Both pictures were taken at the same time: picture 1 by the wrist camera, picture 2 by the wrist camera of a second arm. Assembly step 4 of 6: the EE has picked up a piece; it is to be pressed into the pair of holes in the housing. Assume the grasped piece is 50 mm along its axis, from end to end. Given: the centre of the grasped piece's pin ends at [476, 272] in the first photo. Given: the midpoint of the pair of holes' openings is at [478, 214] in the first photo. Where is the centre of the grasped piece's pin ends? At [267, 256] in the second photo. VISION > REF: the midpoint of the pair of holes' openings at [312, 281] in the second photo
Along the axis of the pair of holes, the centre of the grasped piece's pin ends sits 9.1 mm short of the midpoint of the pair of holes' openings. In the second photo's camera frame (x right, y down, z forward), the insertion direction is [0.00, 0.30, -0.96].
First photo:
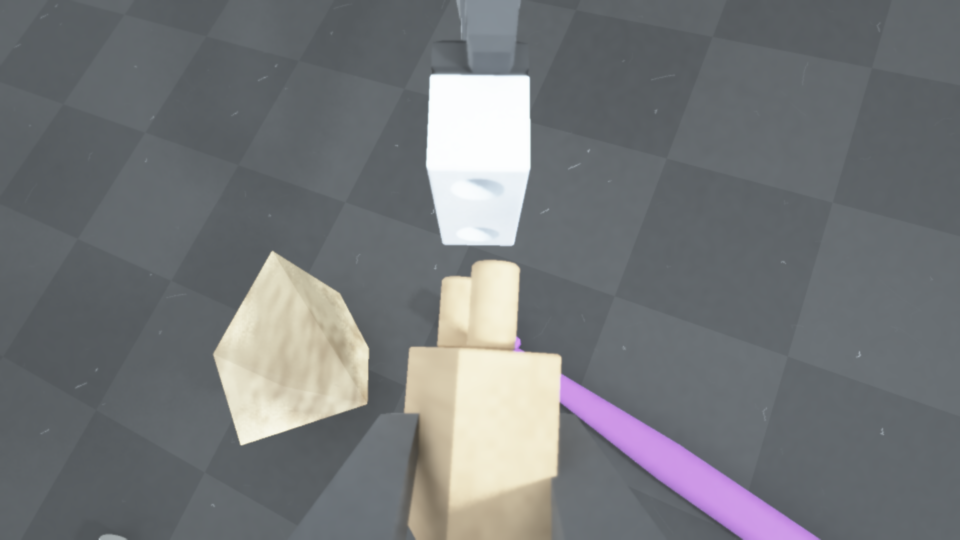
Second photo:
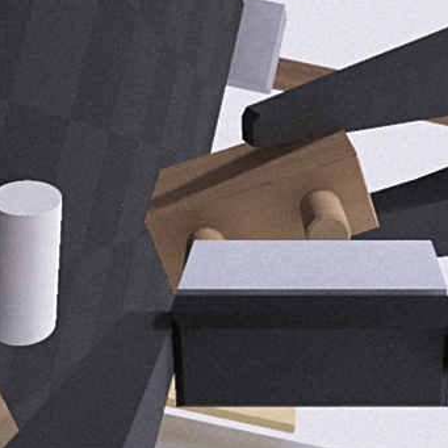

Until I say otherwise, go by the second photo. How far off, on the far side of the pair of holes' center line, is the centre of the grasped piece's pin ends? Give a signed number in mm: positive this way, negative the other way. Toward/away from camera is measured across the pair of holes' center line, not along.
0.7
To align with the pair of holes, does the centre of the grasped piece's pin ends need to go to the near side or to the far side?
near side
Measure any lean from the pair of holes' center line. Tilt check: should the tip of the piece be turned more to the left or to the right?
left
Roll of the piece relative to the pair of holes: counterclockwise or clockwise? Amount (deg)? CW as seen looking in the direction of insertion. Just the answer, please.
clockwise, 17°
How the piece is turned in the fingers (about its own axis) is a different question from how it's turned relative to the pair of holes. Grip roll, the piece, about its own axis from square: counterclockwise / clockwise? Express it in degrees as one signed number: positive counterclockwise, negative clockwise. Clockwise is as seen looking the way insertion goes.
-17
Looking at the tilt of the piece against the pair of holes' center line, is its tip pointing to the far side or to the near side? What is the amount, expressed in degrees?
near side, 3°
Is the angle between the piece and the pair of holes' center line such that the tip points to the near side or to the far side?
near side
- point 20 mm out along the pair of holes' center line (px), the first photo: [476, 320]
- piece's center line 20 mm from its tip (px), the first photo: [470, 375]
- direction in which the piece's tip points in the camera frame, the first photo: [0.06, -0.99, 0.15]
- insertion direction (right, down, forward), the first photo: [0.01, -0.97, 0.25]
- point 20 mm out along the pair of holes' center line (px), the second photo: [312, 230]
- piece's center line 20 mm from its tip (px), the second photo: [263, 216]
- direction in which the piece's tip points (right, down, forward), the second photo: [0.10, 0.25, -0.96]
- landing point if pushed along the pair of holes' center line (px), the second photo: [263, 281]
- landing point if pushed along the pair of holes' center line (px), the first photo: [477, 228]
